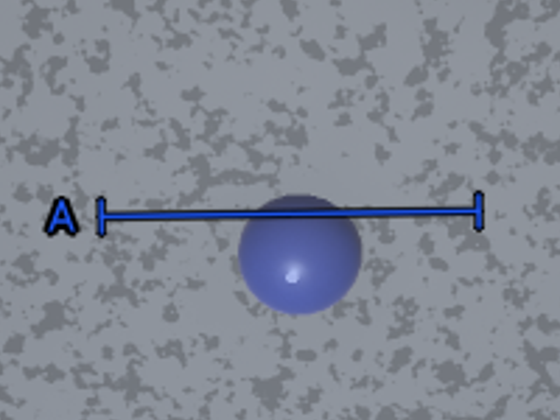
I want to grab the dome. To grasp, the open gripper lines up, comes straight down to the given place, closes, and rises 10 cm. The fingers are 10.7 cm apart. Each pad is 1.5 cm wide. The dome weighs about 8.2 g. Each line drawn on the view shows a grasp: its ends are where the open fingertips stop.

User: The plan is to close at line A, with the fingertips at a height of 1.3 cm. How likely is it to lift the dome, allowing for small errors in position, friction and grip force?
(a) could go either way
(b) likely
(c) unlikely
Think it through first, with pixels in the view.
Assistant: Open fingertips: [101, 216] and [478, 211]
Way in: clear.
The fingers overlap it by 0.2 cm from their tips.
They meet a corner or a slope.
That's too steep for friction to hold.
Answer: c
